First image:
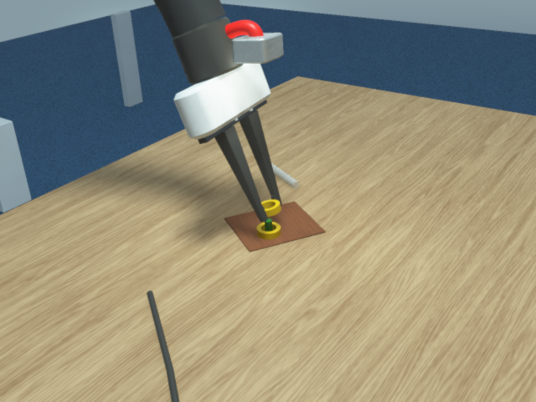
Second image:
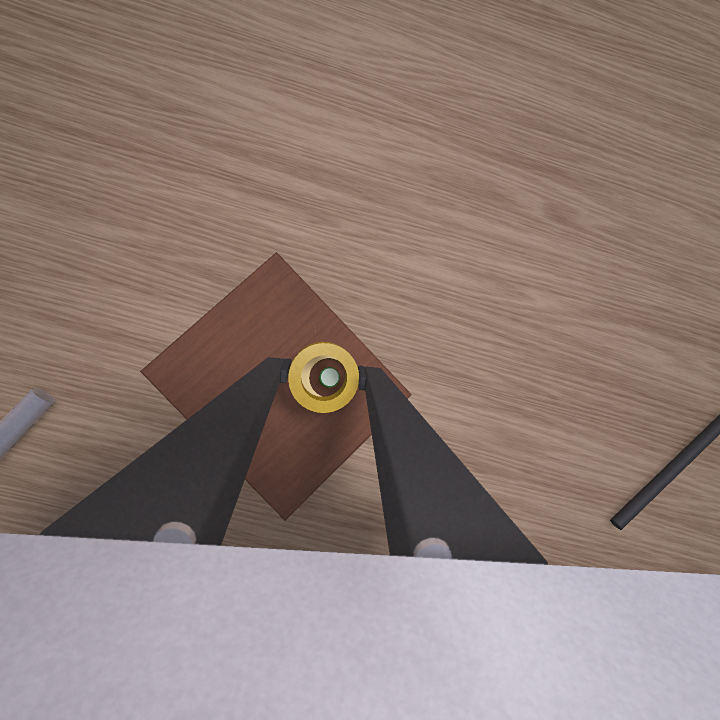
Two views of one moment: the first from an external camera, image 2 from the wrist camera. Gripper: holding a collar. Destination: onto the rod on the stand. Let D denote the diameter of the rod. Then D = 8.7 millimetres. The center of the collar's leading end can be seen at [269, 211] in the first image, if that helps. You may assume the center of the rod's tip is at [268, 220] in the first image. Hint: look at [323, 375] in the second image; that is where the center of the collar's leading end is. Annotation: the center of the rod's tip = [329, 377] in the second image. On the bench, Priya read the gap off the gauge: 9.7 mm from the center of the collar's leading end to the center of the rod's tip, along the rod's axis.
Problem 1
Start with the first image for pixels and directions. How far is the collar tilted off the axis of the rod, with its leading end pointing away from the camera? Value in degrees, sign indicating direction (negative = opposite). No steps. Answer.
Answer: -3
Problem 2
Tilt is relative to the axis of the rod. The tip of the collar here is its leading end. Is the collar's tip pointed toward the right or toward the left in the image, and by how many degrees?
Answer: Toward the right, 10°
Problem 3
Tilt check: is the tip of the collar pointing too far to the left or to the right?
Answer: right
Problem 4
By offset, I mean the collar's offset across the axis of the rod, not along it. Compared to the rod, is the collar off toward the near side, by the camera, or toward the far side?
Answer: Toward the far side, 2.7 mm.
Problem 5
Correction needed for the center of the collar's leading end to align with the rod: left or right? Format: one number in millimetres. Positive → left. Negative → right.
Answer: 1.6
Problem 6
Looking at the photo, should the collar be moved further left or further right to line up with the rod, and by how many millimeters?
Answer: Further left, 1.6 mm
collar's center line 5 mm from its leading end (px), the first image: [268, 207]
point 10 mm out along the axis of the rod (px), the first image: [268, 212]
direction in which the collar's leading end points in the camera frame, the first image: [0.22, 0.88, 0.41]
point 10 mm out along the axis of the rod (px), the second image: [330, 376]
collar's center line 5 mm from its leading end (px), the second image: [323, 377]
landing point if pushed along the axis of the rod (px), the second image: [322, 375]
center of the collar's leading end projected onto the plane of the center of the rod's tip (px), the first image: [269, 219]
